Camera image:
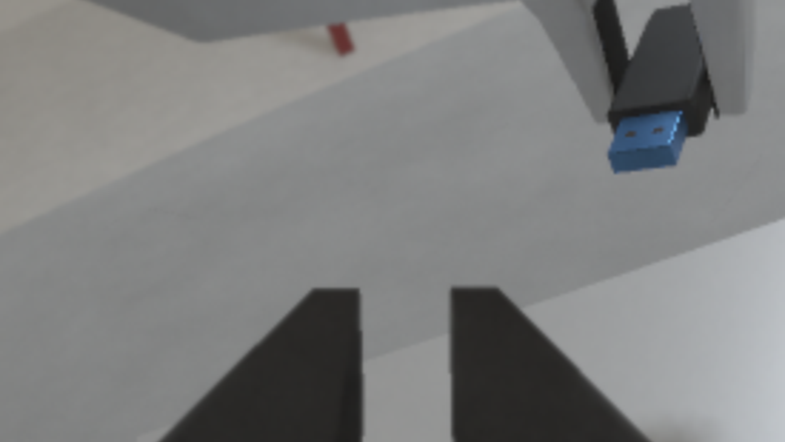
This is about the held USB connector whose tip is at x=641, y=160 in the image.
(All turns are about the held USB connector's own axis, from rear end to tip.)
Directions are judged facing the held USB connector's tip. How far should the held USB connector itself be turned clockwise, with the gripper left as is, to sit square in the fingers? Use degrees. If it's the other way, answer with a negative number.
5

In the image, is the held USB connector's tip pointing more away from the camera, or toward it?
Toward

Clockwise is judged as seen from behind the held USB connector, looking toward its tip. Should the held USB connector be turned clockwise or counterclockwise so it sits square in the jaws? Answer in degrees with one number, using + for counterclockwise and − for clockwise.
5
